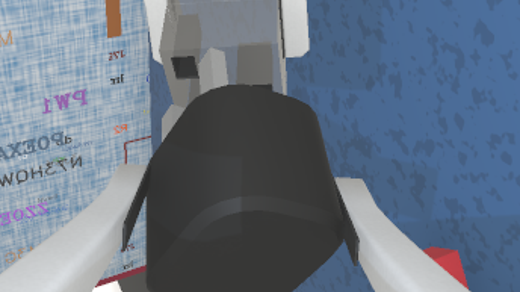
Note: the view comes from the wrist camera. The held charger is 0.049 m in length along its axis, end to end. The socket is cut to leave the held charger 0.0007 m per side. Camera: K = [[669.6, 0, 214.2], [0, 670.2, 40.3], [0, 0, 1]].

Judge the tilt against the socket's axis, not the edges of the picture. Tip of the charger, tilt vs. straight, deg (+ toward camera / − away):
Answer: -2°
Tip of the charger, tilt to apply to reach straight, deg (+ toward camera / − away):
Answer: 2°
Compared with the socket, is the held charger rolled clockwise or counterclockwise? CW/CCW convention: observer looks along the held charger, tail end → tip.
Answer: Clockwise
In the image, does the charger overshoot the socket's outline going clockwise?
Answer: Yes.
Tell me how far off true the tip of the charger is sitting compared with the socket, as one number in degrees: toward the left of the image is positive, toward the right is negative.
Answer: 8°
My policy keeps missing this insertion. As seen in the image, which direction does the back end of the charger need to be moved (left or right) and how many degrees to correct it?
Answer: Left, 8 degrees
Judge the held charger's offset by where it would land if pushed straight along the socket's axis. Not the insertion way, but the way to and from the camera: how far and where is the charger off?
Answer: 4.2 mm too close to the camera
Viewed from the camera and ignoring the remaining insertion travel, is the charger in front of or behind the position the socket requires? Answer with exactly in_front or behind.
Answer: in_front
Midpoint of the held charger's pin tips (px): (224, 95)
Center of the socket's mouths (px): (226, 94)
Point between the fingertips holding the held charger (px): (239, 178)
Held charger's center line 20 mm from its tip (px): (231, 156)
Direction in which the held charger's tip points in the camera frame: [-0.07, -0.67, 0.74]
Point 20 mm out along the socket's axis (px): (222, 154)
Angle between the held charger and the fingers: 35°
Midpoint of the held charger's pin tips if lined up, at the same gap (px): (225, 106)
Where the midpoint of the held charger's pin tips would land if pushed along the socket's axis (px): (224, 83)
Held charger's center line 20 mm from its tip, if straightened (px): (219, 158)
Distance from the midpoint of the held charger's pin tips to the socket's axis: 4.2 mm
